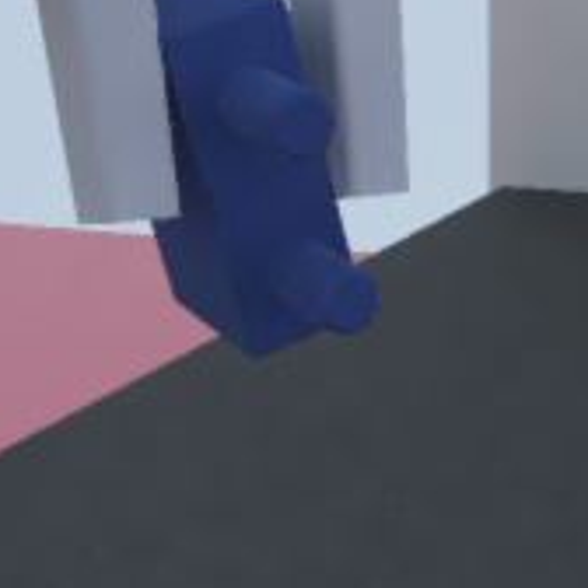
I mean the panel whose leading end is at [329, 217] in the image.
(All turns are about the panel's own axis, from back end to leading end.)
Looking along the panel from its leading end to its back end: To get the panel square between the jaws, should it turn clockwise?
yes
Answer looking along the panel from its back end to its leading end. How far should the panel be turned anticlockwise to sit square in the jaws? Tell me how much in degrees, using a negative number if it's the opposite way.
+16
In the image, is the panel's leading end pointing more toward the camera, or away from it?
toward
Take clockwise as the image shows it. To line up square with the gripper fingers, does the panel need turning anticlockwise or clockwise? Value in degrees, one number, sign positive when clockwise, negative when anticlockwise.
+16
